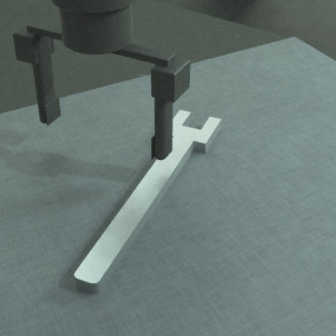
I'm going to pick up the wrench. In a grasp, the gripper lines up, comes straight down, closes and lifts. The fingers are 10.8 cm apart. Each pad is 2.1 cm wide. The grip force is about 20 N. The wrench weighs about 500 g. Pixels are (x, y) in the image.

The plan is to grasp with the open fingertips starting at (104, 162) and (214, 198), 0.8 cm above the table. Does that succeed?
Yes
